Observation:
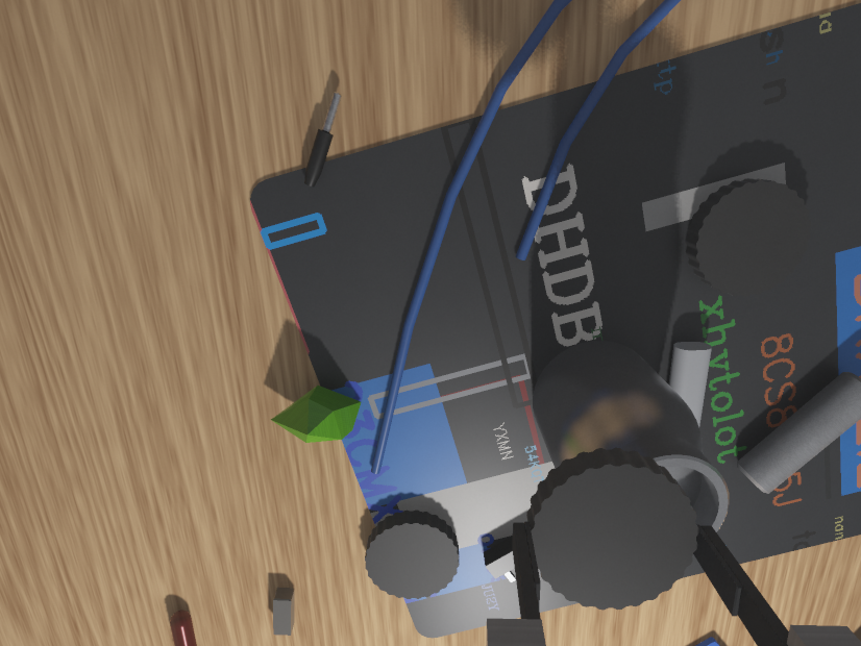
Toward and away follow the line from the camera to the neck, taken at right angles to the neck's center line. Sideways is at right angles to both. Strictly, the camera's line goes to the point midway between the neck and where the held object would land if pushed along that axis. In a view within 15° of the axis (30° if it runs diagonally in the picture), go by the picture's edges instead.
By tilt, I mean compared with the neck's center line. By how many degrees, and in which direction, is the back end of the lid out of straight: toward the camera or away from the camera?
6°, toward the camera
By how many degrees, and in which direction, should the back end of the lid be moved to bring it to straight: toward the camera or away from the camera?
6°, away from the camera
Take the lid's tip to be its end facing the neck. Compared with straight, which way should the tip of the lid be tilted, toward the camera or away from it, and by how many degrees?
Toward the camera, 6°
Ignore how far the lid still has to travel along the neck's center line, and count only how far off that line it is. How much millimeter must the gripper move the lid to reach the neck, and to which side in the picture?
21.7 mm to the right
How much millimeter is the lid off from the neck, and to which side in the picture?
21.7 mm to the left
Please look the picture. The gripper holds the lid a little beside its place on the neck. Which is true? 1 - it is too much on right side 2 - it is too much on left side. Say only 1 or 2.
2
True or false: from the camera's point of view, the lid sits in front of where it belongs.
True
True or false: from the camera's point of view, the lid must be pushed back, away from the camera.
True
